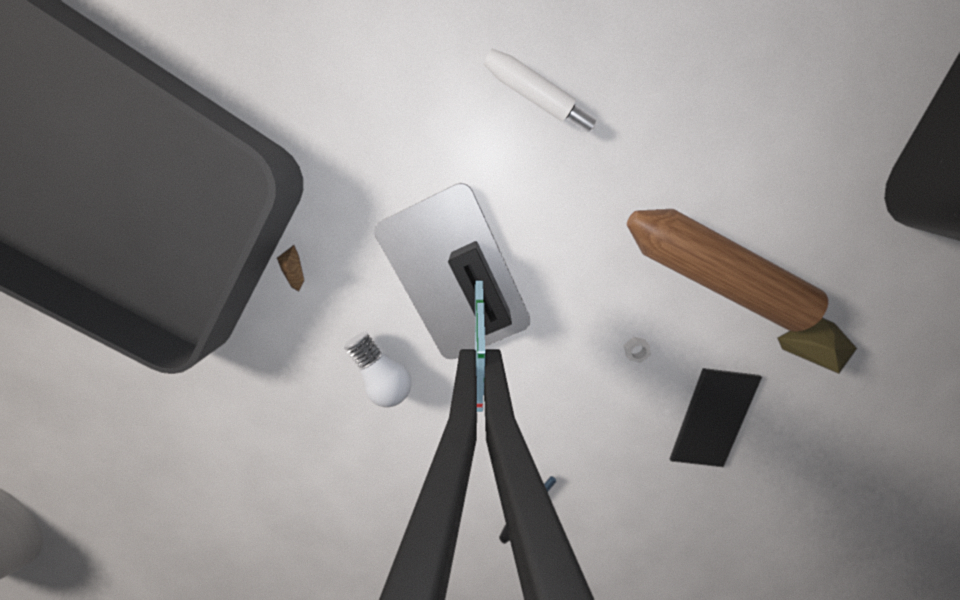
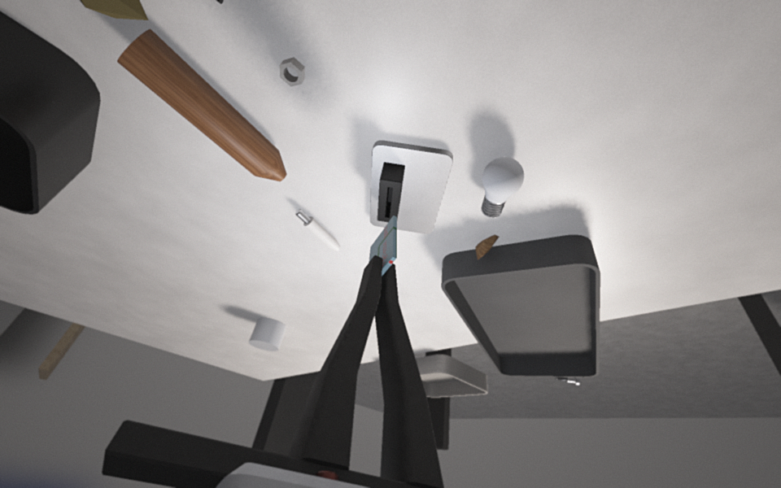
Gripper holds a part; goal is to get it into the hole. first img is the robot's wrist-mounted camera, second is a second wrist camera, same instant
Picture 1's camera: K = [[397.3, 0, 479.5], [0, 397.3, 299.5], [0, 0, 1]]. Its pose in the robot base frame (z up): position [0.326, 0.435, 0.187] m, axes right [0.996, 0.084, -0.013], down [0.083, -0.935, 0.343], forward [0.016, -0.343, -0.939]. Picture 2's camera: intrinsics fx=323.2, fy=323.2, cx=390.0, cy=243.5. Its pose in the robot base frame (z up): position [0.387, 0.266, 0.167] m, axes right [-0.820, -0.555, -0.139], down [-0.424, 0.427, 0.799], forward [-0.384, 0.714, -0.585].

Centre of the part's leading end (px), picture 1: (478, 310)
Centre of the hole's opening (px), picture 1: (480, 293)
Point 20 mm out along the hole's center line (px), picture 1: (480, 313)
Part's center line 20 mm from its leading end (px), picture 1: (479, 352)
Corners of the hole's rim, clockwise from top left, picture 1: (463, 266), (470, 263), (497, 319), (490, 322)
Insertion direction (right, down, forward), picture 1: [0.01, -0.34, 0.94]
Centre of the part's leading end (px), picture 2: (383, 232)
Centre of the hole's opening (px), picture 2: (388, 203)
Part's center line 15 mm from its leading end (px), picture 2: (382, 250)
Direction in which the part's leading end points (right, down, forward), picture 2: [0.02, -0.62, 0.79]
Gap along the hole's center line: 19.9 mm
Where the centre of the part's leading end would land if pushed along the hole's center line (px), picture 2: (388, 204)
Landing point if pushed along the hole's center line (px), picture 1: (479, 291)

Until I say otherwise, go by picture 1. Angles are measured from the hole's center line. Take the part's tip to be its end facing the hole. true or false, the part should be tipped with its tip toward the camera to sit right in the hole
false

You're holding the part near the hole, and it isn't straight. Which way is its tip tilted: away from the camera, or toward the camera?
toward

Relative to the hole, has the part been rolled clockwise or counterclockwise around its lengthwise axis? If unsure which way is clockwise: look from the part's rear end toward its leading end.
Clockwise

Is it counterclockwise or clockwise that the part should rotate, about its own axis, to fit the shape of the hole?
Counterclockwise

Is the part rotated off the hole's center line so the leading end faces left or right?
Left

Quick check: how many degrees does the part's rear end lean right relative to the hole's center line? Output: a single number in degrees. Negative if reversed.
2

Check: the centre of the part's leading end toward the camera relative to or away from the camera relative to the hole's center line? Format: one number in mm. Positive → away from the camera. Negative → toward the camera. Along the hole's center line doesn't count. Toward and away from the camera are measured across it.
-1.0

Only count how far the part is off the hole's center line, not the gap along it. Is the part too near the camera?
Yes

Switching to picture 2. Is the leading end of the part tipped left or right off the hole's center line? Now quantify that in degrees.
4° left

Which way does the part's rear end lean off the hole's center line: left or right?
Right

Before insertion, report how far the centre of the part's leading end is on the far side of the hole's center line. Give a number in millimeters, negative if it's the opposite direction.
1.1

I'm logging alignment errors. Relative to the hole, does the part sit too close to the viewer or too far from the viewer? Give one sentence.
It sits too far from the viewer.
